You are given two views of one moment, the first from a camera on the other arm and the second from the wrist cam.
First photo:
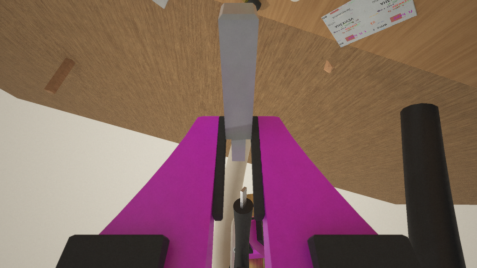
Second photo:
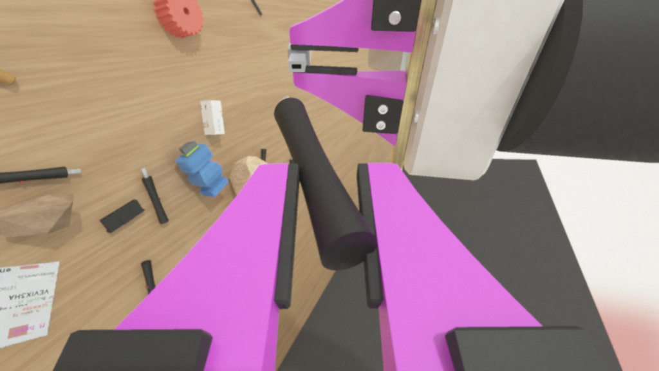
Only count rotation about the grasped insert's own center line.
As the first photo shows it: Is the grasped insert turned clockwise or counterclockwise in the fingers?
Clockwise
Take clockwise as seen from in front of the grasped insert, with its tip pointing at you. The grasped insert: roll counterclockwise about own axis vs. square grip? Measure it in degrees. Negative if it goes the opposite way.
-30
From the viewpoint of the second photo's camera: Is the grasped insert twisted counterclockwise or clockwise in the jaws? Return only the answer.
Counterclockwise
